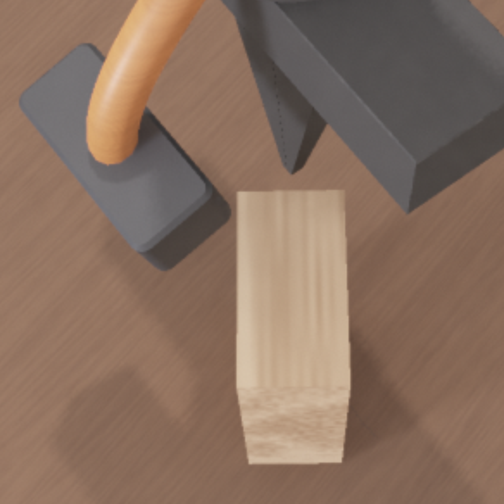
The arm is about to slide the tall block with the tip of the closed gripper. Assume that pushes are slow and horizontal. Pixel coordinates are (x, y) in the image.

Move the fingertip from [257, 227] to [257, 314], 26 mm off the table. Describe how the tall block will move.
It slides, and turns counterclockwise by about 15° (seen from above).
